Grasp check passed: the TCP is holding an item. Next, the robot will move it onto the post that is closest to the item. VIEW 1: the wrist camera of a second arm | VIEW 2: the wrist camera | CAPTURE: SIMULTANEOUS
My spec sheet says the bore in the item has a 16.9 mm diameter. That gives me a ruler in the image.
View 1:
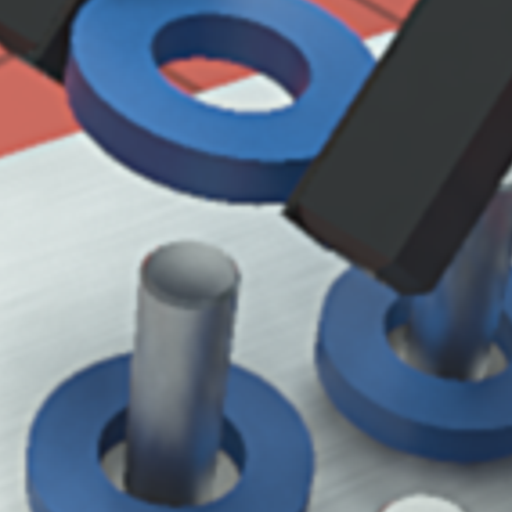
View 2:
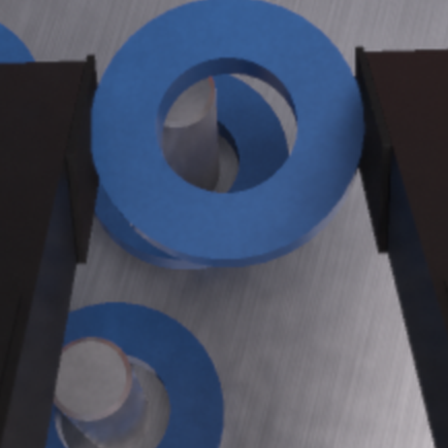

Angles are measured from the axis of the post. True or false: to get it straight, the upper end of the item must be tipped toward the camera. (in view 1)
True
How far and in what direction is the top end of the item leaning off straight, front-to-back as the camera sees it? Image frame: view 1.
2° away from the camera
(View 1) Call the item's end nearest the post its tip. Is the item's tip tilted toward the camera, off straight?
Yes.
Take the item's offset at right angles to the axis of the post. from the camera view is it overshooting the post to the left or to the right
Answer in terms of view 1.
to the right
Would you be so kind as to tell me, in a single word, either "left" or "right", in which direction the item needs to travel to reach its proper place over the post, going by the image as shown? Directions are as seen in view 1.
left
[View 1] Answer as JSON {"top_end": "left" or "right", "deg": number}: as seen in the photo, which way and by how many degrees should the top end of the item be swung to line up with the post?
{"top_end": "left", "deg": 6}
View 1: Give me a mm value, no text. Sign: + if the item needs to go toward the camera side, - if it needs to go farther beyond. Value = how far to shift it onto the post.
14
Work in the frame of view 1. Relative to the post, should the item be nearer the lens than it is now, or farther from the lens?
Nearer
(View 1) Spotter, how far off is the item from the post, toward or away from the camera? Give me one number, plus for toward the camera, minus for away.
-14 mm
